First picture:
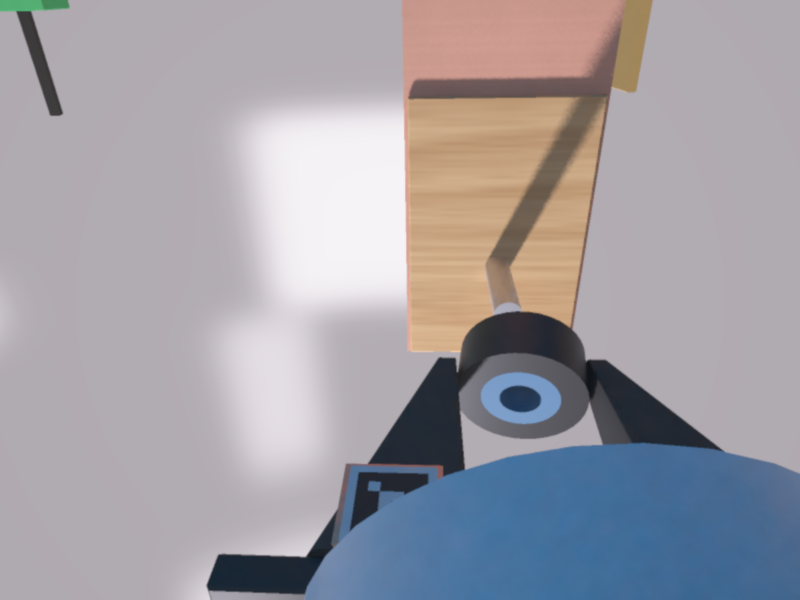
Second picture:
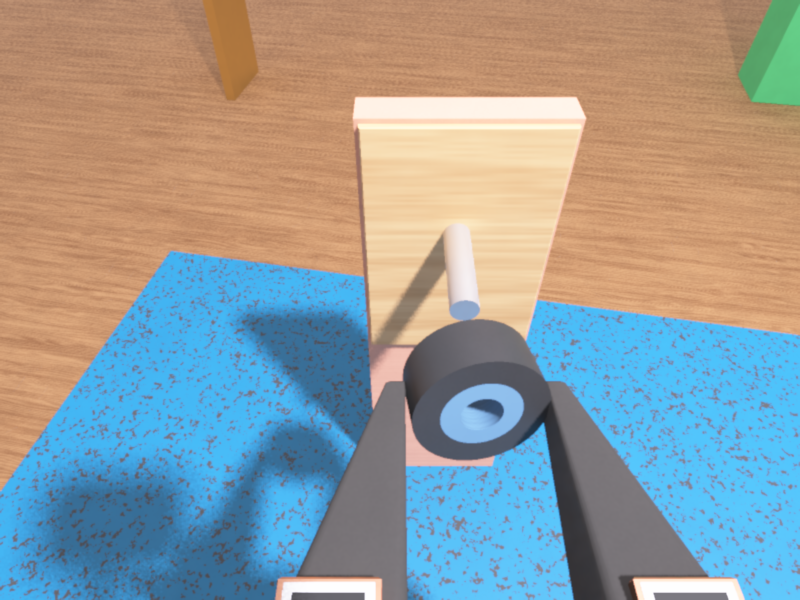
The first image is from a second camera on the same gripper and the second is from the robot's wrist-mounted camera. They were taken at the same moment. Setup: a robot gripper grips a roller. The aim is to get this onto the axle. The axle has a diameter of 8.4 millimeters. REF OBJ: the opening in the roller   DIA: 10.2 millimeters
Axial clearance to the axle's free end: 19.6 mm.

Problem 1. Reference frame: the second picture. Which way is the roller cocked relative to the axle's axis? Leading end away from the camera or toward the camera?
Away

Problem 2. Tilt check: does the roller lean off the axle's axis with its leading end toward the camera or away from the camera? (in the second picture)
Away

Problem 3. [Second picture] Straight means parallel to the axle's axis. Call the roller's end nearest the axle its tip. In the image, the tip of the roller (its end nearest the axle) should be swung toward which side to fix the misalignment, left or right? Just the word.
right

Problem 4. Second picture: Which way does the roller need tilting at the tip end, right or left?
Right
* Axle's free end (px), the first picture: (507, 314)
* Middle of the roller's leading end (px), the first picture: (521, 354)
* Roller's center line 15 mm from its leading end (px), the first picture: (520, 398)
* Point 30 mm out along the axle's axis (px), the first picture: (522, 376)
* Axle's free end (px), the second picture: (464, 310)
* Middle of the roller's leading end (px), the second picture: (466, 368)
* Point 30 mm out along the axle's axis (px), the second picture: (474, 405)
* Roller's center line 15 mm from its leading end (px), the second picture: (481, 413)
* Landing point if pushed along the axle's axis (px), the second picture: (460, 309)
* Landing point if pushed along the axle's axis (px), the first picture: (512, 316)

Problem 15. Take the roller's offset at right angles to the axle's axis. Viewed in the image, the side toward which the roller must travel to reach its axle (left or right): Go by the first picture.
Left

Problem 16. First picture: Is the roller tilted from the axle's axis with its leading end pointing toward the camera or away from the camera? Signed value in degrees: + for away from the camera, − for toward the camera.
-8

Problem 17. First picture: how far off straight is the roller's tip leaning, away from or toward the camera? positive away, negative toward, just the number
-8°
